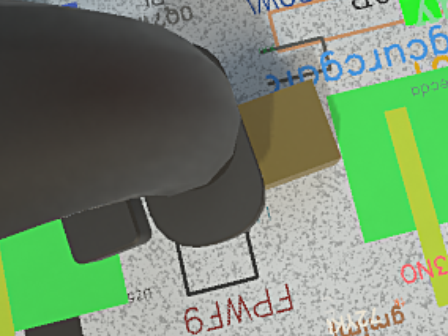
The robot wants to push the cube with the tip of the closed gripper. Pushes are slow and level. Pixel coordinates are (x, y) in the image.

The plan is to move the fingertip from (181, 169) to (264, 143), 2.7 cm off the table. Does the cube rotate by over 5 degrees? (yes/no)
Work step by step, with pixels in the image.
In the image, it goes mostly right.
The center of mass is at (286, 137).
The push's line passes through the center of mass.
Pushing right, through the center of mass, slides it with almost no turn.
Answer: no
